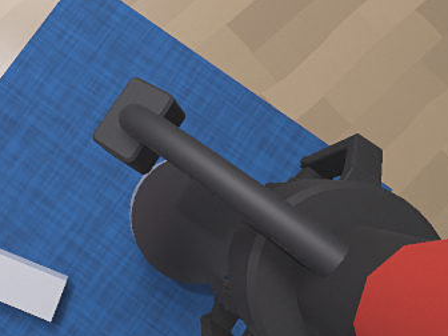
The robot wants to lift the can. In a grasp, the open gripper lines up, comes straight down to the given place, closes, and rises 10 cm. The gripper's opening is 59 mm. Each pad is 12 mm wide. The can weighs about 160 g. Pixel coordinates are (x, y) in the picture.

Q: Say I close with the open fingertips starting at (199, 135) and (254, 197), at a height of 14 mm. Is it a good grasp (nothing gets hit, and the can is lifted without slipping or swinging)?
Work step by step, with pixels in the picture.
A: Way in: clear.
The fingers overlap it by 21 mm from their tips.
They only catch its edge, so the first finger pushes it aside.
Answer: No
